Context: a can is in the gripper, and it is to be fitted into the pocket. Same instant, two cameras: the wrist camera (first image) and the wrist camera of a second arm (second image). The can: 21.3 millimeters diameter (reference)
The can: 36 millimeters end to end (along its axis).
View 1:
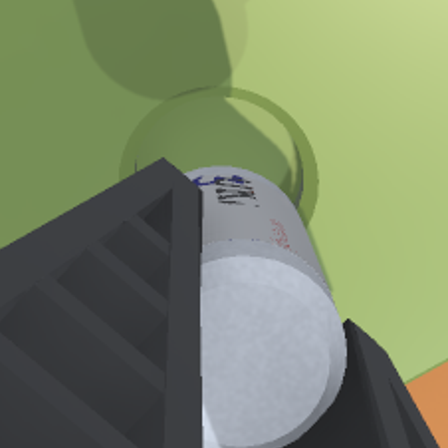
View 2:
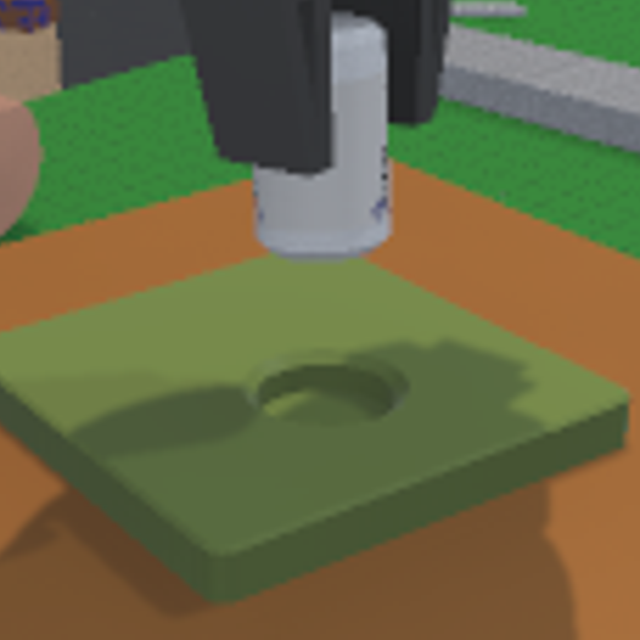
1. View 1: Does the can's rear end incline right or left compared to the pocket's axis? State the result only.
right
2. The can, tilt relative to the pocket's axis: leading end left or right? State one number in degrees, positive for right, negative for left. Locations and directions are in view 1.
-5
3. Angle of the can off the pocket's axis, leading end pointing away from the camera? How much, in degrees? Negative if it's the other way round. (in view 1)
2
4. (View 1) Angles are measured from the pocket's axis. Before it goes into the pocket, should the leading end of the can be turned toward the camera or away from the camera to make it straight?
toward
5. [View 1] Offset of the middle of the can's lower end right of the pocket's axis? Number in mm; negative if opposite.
0.5
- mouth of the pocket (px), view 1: [218, 183]
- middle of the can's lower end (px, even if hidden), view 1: [217, 246]
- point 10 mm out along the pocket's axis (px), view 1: [216, 207]
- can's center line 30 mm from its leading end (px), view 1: [238, 342]
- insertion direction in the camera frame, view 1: [0.02, -0.22, 0.97]
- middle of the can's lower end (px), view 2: [323, 245]
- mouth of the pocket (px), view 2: [325, 385]
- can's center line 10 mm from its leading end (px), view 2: [320, 185]
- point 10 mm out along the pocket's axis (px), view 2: [325, 331]
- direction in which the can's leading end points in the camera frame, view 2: [0.08, 0.95, 0.31]
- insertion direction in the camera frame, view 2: [0.06, 0.91, 0.40]
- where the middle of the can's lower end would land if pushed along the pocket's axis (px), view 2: [322, 384]
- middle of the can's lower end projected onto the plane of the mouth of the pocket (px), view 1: [222, 180]
